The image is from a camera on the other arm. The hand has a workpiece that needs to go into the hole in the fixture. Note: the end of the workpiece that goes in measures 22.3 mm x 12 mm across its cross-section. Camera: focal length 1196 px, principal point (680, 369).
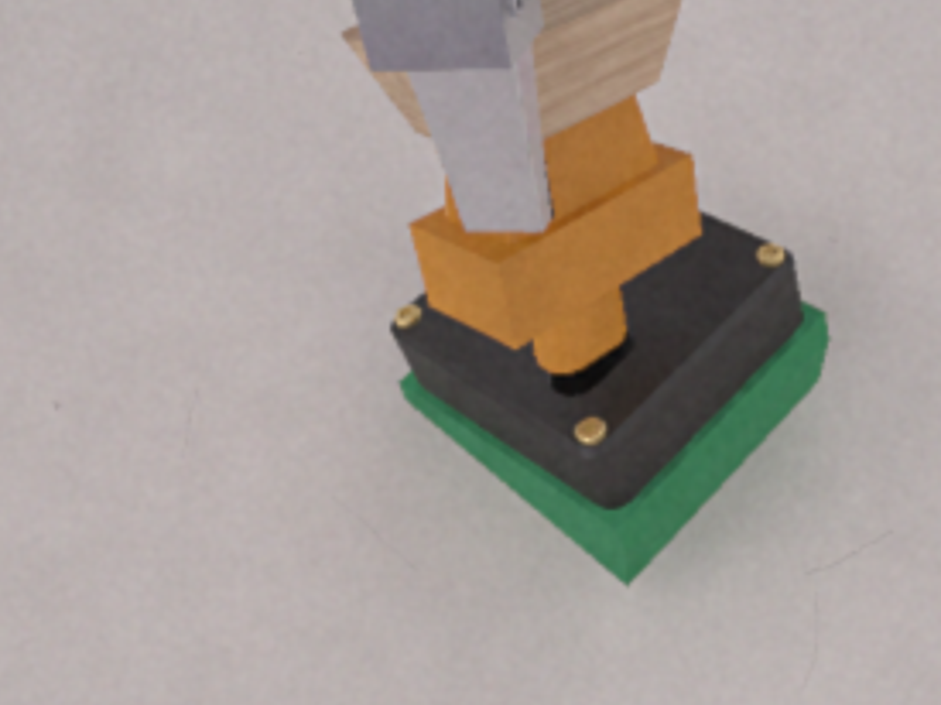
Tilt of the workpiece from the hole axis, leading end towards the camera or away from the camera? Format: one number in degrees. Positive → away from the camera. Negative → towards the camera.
-11
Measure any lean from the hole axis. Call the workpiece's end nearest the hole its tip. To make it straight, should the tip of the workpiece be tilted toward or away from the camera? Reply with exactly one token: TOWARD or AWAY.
AWAY
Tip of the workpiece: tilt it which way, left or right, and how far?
9° to the right
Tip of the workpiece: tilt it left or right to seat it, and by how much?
Right by 9°
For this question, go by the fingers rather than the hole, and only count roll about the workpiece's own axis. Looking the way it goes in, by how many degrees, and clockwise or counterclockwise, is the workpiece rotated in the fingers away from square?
It's rotated 32° clockwise away from square.
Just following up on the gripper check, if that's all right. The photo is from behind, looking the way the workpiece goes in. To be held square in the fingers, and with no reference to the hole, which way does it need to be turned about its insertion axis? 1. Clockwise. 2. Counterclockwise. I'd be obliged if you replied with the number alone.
2
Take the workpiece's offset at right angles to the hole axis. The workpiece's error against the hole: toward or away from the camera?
Toward
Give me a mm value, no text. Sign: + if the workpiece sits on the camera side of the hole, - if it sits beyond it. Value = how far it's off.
6.0
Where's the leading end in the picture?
(582, 346)
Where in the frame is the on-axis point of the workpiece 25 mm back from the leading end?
(565, 247)
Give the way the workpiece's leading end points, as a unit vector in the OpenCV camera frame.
[0.10, 0.81, 0.58]
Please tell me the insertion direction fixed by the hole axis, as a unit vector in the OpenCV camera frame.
[0.19, 0.65, 0.74]
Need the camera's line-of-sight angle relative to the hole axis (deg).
44
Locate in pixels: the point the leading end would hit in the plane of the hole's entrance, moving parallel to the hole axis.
(594, 378)
